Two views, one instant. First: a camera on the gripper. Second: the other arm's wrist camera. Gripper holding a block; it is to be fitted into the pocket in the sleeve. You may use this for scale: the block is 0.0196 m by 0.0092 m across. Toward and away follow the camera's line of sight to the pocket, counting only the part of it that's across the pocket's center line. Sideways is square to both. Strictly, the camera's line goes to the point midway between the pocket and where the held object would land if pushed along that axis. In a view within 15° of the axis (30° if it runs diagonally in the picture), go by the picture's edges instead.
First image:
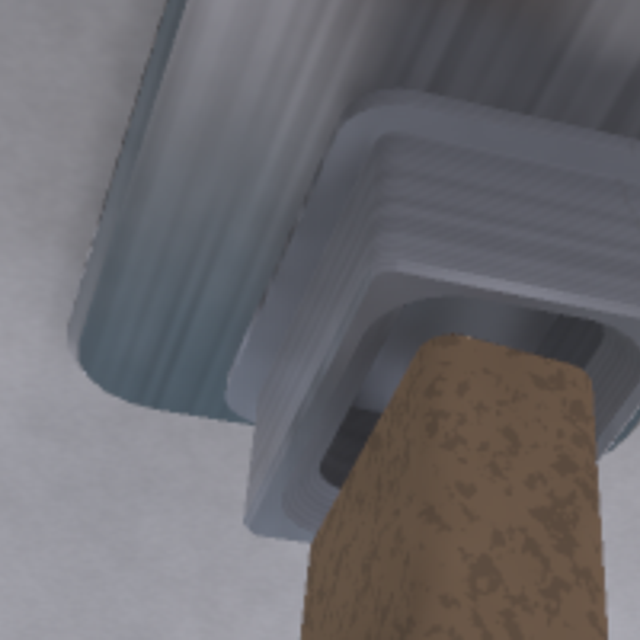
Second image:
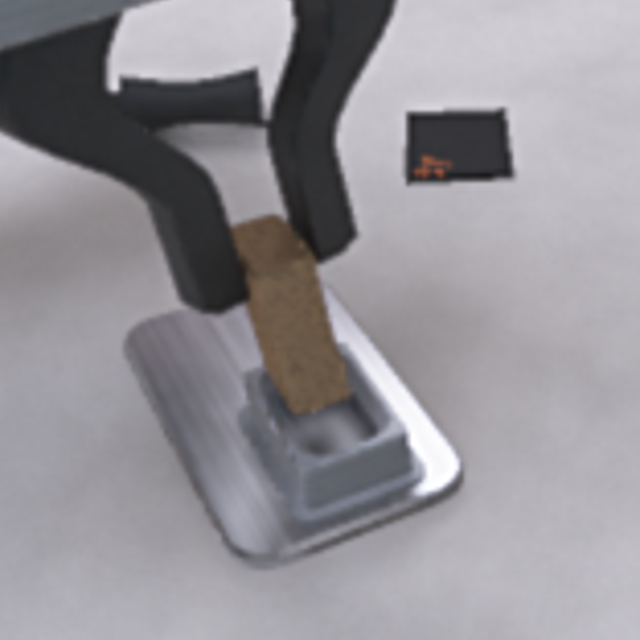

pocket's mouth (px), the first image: [454, 438]
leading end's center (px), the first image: [446, 460]
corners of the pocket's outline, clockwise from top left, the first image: [417, 311], [622, 349], [485, 544], [305, 517]
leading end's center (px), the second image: [306, 380]
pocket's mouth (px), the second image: [323, 400]
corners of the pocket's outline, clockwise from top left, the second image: [266, 376], [332, 354], [383, 426], [314, 451]
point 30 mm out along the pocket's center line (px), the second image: [295, 241]
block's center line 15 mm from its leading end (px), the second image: [283, 299]
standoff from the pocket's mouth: 2.9 mm
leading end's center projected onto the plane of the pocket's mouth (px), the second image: [309, 394]
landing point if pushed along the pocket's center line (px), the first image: [447, 409]
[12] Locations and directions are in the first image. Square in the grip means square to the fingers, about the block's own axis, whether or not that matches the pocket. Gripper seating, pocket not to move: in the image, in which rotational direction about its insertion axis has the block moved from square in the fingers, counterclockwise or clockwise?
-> Clockwise
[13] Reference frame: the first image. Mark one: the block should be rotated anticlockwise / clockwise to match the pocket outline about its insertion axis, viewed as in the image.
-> anticlockwise
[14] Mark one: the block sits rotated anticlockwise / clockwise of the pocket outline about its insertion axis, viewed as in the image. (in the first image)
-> clockwise
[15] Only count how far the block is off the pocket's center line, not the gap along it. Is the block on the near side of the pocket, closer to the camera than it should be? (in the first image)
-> Yes
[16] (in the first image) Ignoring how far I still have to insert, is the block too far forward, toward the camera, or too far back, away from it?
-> It's too far forward.
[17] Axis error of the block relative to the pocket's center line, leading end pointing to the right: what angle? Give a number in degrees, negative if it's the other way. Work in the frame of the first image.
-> 0.7
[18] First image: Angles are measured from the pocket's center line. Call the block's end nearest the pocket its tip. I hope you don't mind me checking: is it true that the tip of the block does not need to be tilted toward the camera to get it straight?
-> No
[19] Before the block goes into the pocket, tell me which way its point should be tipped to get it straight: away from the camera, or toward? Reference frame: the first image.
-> Toward
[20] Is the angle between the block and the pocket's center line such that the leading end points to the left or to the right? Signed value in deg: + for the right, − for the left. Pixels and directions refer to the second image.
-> 4.8
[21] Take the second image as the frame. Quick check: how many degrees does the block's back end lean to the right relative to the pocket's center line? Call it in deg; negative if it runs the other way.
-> -4.8
